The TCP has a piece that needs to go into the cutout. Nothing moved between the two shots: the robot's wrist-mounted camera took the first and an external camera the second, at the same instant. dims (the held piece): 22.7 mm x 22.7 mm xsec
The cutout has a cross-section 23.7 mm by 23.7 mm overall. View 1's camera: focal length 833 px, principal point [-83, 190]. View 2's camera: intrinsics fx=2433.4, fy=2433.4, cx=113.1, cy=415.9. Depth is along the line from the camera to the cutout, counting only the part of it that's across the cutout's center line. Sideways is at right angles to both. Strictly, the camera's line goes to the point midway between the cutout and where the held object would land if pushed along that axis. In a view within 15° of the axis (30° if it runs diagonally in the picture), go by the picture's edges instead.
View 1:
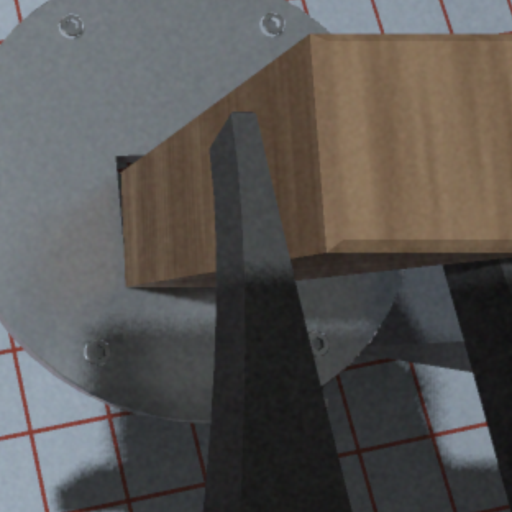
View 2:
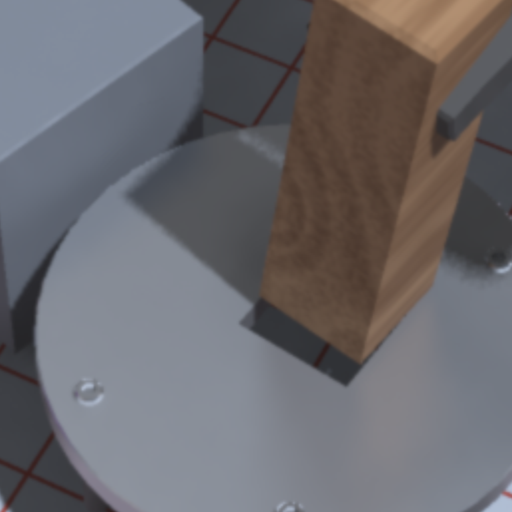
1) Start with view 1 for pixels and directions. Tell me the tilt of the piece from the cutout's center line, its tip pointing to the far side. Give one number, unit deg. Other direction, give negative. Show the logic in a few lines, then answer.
Tip at [178, 229]
50 mm back along its center line: [288, 190]
If it were straight, that would be at [311, 171]
The difference has a component of 28.6 px to the near side
At about 6.58 px/mm, that's 28.6 / 6.58 = 4.3 mm
Its rear end leans asin(4.3 / 50) = 5° that way, so its tip points to the far side
Answer: 5
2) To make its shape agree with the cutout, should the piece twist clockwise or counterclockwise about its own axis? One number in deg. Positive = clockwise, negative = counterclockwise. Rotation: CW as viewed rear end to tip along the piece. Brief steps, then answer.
Across its tip, its midline runs from [176, 179] to [181, 280]
Matched to the cutout, that would run from [174, 179] to [183, 280]
So it's rolled about 2° clockwise
Answer: -2
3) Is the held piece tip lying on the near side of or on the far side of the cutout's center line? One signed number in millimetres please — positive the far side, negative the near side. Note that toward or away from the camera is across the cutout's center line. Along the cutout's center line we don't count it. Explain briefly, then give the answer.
View 1: tip at [178, 229], cutout at [178, 211]
View 2: tip at [345, 294], cutout at [328, 311]
Let g be the gap along the axis, d the offset away from view 1's camera, and s the offset downward in view 1
s ≈ 3.3 mm
In view 1 it looks -1.6 mm out along the axis: 0.4 g + 0.91 d - 0.02 s = -1.6
In view 2 it looks 3.3 mm out along the axis: 0.58 g + 0.12 d + 0.81 s = 3.3
Solving: g = 1.6 mm, d = -2.4 mm
Answer: -2.4
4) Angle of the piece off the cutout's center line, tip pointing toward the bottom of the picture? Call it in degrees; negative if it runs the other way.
-1
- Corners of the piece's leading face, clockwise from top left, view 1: [125, 179], [226, 179], [232, 280], [129, 280]
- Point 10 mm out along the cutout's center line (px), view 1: [197, 201]
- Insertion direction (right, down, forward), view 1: [-0.07, 0.21, 0.98]
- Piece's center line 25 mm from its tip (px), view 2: [365, 211]
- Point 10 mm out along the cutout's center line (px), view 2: [331, 279]
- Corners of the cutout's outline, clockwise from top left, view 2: [311, 238], [419, 299], [346, 387], [238, 323]
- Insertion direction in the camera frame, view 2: [0.03, 0.54, 0.84]
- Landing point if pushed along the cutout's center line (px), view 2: [344, 299]
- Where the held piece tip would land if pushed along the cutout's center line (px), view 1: [176, 230]
